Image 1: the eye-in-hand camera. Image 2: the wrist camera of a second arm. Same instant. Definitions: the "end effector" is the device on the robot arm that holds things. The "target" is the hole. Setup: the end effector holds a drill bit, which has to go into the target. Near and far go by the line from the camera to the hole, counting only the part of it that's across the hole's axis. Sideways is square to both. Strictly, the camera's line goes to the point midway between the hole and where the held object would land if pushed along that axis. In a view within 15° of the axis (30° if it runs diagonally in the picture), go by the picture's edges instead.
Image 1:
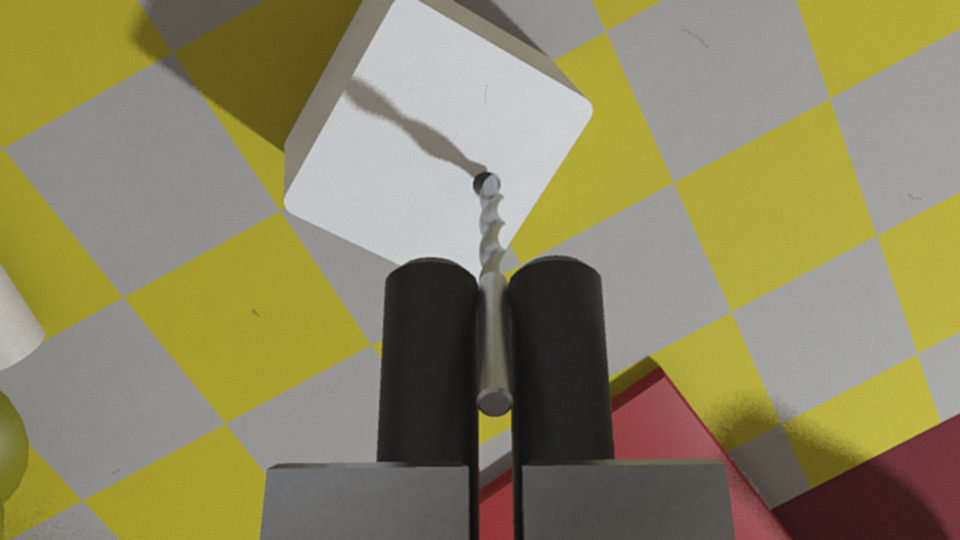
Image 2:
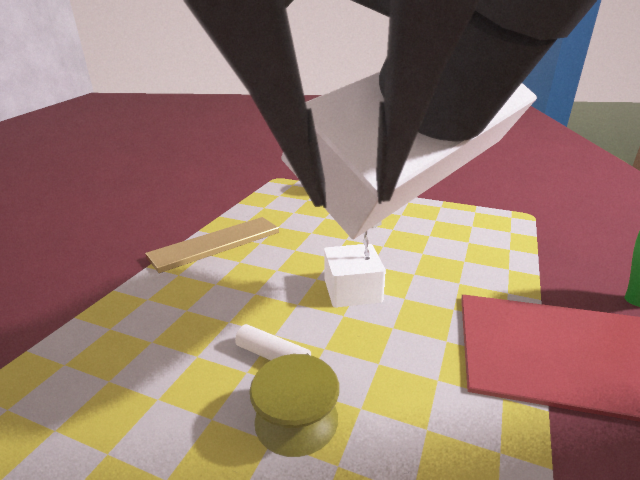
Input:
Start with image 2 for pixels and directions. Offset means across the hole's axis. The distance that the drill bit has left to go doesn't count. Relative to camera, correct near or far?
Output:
Near

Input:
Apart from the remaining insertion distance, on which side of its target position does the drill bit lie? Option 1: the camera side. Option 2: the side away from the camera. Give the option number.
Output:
2

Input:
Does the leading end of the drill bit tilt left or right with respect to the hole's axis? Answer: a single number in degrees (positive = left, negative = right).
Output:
-6

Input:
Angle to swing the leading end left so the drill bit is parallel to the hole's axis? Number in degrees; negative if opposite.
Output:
6

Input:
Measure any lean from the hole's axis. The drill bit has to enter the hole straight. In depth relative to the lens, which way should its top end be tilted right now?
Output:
Away from the lens

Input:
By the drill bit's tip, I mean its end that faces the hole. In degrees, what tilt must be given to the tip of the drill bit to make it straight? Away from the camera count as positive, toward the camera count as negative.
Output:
-8°

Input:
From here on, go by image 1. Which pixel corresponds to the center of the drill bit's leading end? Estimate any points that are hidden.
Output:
(491, 185)

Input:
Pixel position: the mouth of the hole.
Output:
(485, 184)

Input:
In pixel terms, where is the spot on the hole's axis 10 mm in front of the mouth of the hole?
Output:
(496, 207)

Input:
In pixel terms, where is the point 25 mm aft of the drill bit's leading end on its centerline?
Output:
(492, 250)

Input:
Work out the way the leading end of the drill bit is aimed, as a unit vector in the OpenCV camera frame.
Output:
[0.01, -0.45, 0.89]

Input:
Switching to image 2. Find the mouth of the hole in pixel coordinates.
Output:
(366, 258)

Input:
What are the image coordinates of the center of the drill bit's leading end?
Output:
(366, 255)

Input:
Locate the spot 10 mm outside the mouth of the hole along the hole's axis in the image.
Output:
(367, 246)

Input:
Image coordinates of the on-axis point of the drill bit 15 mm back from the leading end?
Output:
(365, 239)

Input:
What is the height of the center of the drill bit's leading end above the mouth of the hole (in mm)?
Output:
1

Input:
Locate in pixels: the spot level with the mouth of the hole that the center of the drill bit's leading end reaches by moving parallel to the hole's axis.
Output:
(366, 257)

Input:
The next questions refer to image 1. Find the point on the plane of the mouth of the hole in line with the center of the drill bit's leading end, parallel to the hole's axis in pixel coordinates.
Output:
(490, 182)
